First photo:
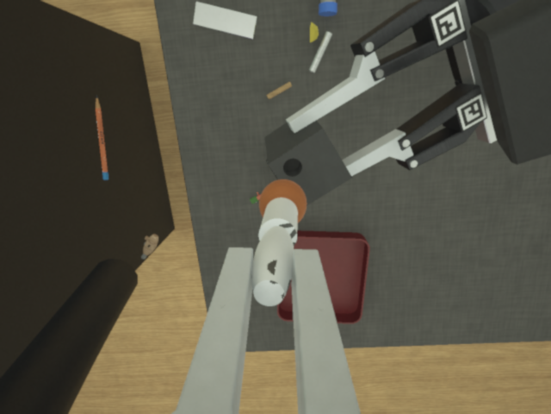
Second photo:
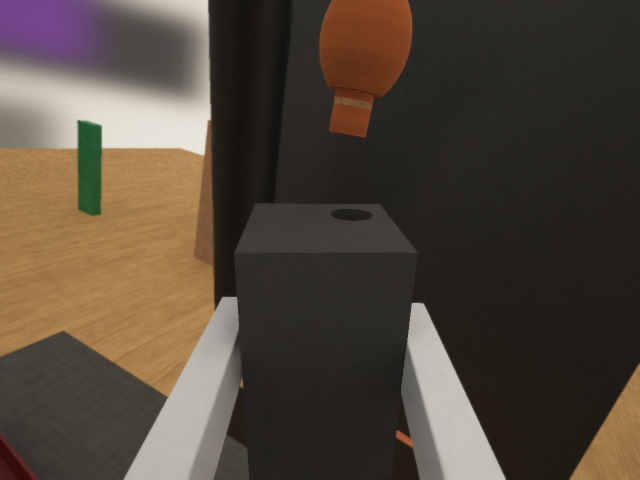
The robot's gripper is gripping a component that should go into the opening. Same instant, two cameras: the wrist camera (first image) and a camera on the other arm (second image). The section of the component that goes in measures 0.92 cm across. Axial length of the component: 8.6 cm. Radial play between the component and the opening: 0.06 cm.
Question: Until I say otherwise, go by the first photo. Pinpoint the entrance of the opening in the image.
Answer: [292, 167]
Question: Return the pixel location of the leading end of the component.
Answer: [285, 189]
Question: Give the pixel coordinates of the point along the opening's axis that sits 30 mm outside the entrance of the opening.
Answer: [299, 189]
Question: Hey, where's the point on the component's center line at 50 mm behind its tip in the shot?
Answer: [278, 231]
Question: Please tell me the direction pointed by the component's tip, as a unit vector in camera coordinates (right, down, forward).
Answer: [0.08, -0.35, 0.93]
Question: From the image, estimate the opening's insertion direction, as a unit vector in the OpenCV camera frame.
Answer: [-0.06, -0.45, 0.89]
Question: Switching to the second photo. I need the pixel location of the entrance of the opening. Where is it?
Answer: [351, 214]
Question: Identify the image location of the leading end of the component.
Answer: [347, 134]
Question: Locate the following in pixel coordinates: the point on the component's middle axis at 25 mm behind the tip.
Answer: [368, 21]
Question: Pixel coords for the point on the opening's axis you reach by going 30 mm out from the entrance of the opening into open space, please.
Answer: [357, 81]
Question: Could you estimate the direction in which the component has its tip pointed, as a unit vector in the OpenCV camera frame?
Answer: [-0.18, 0.94, 0.28]
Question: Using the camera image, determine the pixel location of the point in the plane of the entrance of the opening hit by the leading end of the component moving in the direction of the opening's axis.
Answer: [344, 206]
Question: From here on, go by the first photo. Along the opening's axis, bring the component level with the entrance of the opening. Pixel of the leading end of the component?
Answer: [282, 176]
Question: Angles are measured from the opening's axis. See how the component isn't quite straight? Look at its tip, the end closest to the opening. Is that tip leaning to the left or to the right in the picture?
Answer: Right
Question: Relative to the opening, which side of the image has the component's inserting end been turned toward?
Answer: Right
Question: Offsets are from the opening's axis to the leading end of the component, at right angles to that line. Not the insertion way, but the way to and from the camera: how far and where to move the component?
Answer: 3.2 mm closer to the camera
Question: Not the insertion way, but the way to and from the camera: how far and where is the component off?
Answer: 3.2 mm too far from the camera
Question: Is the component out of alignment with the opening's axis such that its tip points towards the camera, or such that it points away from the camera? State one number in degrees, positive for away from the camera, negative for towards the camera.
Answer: 8
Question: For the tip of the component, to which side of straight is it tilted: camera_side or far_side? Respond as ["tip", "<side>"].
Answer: ["tip", "far_side"]
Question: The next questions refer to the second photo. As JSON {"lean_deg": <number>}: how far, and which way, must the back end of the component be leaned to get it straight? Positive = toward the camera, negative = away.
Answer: {"lean_deg": 4}
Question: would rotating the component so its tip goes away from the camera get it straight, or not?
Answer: yes
